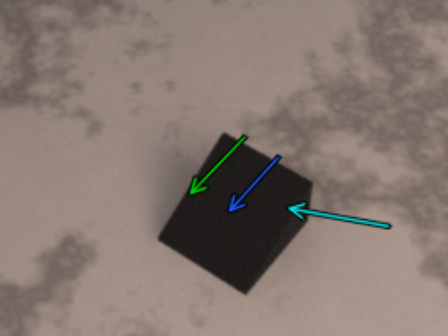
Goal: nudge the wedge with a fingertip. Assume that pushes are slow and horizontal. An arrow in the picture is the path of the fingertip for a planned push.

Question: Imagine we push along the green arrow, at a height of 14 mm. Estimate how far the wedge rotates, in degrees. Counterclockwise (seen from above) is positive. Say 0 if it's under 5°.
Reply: 46
